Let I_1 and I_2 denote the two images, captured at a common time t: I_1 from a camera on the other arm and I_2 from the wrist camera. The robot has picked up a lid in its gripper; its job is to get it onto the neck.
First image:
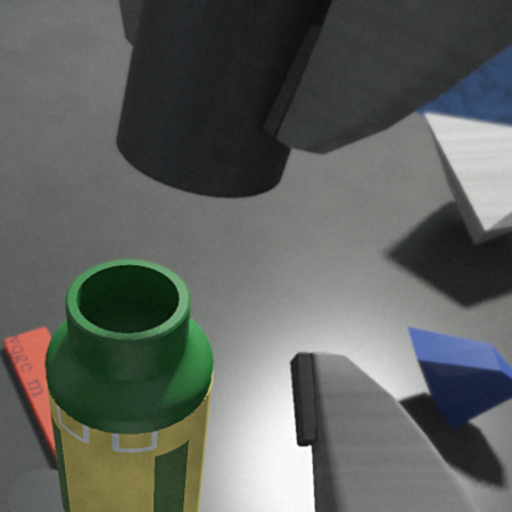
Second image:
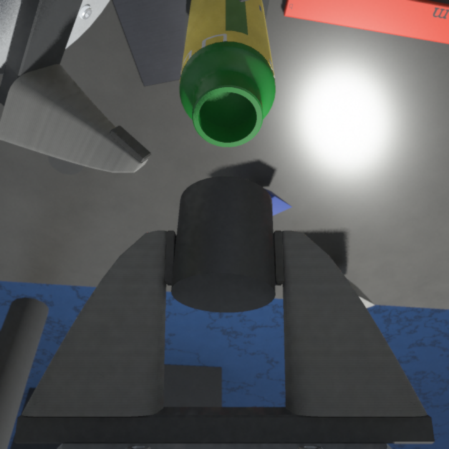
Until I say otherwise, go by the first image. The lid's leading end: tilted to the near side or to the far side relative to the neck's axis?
Near side
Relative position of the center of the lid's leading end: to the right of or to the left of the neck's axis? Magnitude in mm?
11 mm right
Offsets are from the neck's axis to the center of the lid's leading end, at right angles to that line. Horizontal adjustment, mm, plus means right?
-11 mm
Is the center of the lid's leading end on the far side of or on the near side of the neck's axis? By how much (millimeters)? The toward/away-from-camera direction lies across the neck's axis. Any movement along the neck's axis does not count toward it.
8 mm to the far side
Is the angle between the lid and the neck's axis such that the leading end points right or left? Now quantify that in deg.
11° left
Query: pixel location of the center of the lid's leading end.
(199, 155)
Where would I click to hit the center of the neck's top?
(127, 297)
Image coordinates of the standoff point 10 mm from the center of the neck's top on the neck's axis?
(127, 252)
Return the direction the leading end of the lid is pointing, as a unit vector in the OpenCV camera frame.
[-0.17, 0.76, 0.63]
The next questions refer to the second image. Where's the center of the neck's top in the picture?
(227, 118)
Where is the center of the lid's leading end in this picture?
(226, 203)
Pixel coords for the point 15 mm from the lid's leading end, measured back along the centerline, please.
(224, 248)
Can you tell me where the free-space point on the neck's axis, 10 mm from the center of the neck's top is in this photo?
(227, 137)
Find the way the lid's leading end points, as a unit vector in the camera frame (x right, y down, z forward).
[0.03, -0.86, 0.52]
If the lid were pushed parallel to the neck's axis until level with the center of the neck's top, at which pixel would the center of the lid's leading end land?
(225, 153)
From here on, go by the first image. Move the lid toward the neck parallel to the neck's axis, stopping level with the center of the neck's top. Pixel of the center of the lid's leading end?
(191, 271)
